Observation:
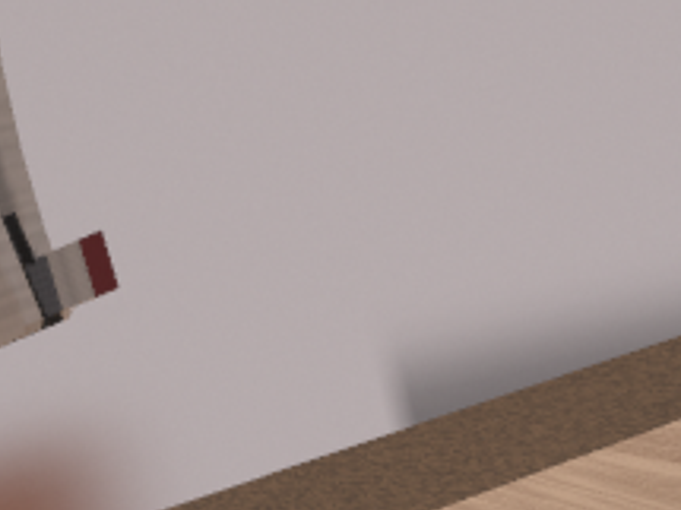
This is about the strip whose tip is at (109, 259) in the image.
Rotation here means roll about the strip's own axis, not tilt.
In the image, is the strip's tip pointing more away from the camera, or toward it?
toward

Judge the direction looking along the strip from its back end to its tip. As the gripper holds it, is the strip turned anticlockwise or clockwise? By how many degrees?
anticlockwise, 13 degrees
